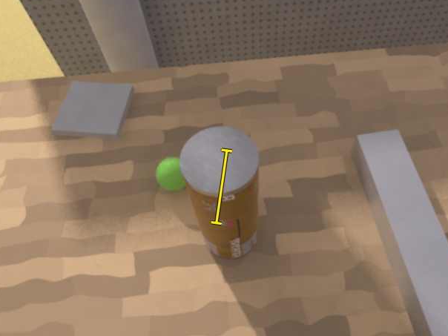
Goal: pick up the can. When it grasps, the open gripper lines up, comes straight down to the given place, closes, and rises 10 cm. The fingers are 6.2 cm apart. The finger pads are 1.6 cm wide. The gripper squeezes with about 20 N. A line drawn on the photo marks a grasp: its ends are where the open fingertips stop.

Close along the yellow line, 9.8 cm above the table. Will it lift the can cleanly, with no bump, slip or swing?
Yes
